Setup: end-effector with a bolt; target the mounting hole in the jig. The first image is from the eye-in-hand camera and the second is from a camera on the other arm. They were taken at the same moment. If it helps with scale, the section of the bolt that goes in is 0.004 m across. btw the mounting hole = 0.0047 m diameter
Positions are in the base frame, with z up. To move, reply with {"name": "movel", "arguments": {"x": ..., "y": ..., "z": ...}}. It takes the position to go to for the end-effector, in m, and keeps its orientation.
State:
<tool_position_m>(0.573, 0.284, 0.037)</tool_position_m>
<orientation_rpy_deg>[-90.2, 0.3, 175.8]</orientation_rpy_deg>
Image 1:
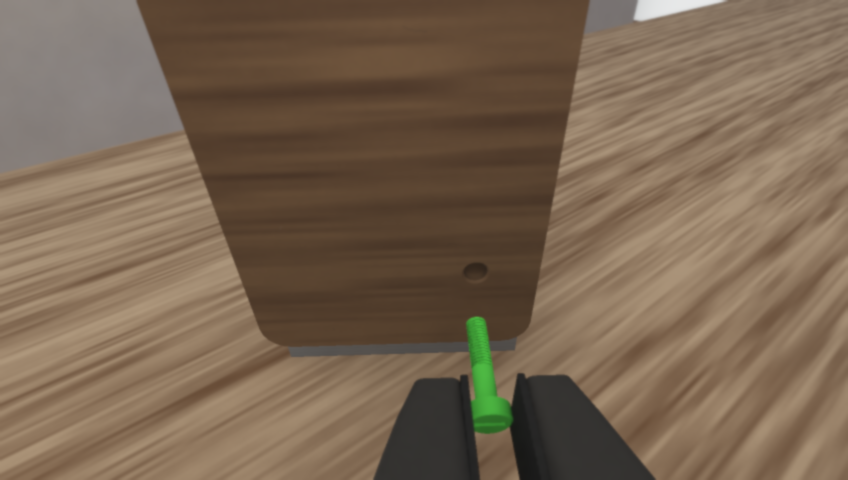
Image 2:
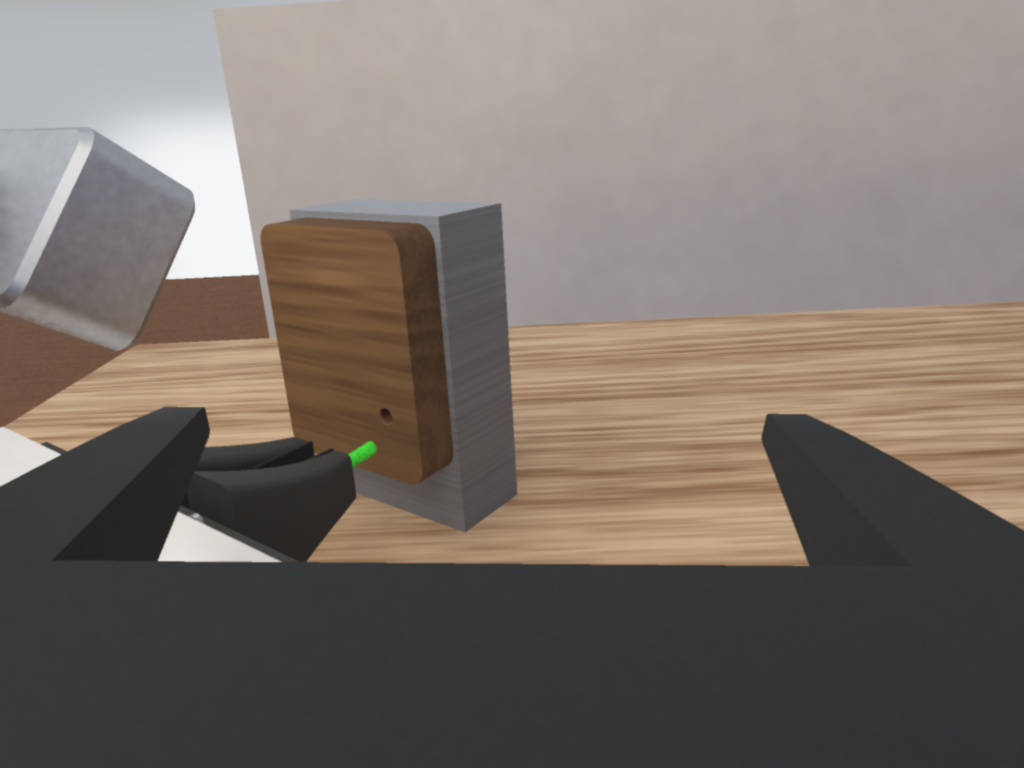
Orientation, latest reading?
[-90.2, 0.3, 175.8]
